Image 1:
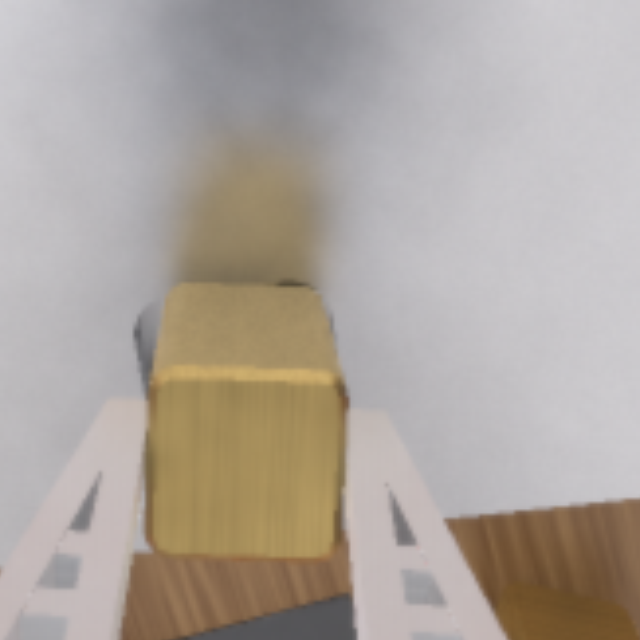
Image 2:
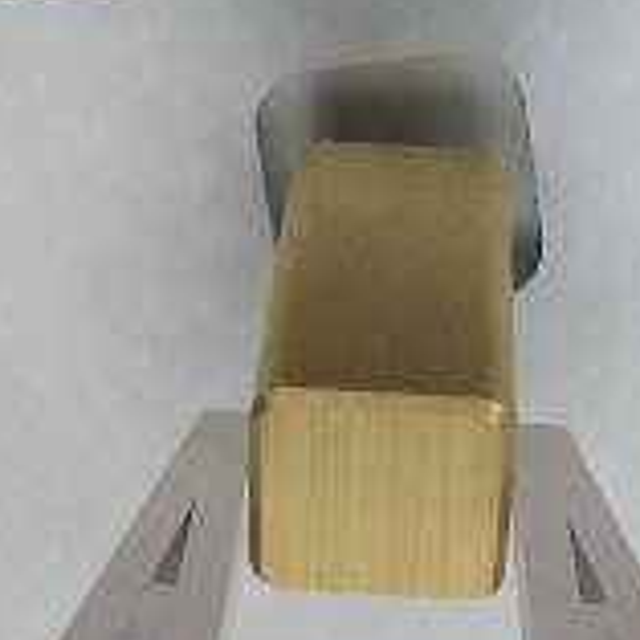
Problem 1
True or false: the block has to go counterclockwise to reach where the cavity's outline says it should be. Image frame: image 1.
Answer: True.
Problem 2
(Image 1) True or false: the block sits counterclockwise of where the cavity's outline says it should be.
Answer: False.
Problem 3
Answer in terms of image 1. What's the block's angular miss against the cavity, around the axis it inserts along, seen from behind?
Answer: 10 degrees clockwise
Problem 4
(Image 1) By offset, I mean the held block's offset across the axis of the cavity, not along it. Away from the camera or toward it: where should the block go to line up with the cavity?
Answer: Away from it
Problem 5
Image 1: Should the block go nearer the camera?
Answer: No
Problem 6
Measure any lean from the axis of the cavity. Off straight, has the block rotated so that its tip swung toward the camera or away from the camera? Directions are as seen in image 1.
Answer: Away from the camera
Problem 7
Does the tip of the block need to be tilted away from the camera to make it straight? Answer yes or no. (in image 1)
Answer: no
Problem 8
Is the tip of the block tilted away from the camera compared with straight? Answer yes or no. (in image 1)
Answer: yes
